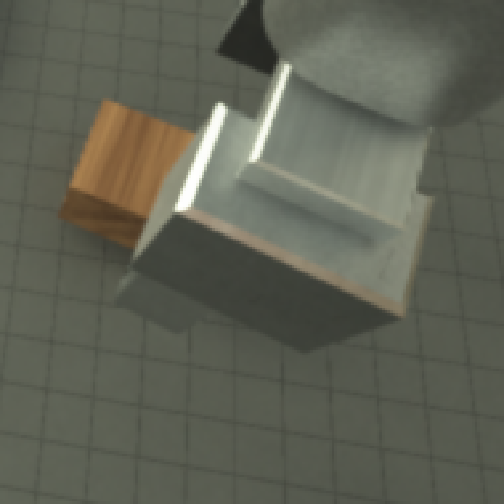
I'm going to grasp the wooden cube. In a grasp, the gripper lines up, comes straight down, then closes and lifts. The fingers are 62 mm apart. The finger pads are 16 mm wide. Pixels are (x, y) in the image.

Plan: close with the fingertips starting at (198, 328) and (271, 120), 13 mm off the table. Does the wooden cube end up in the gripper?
No.
